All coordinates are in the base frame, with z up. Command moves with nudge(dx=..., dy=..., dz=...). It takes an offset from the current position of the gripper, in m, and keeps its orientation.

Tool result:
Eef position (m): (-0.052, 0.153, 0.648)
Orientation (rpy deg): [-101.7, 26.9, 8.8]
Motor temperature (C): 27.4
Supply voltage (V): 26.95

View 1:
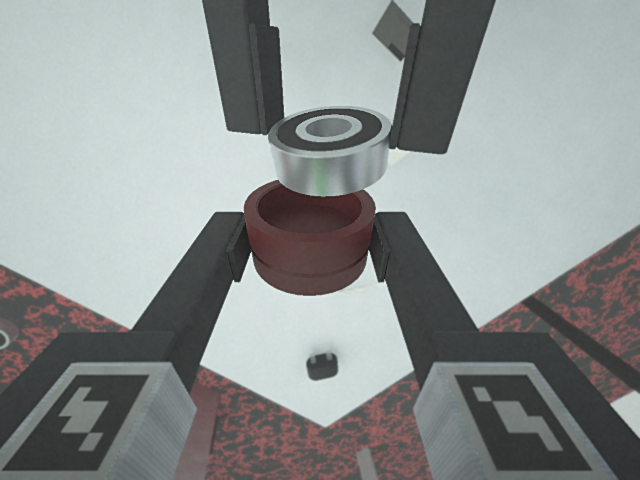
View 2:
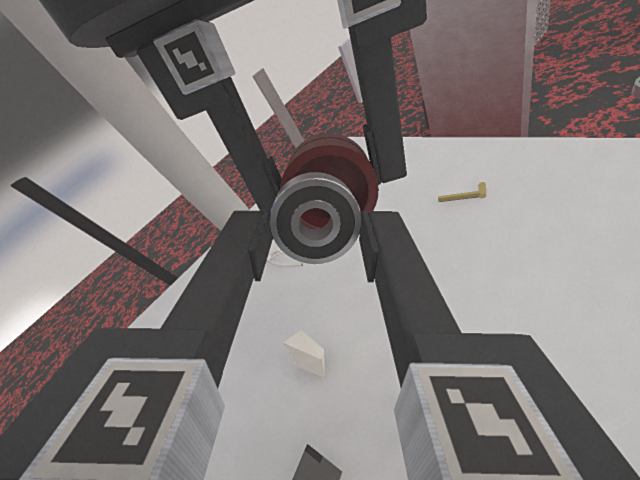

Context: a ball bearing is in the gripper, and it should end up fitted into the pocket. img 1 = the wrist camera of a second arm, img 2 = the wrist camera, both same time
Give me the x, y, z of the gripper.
(-0.052, 0.153, 0.648)
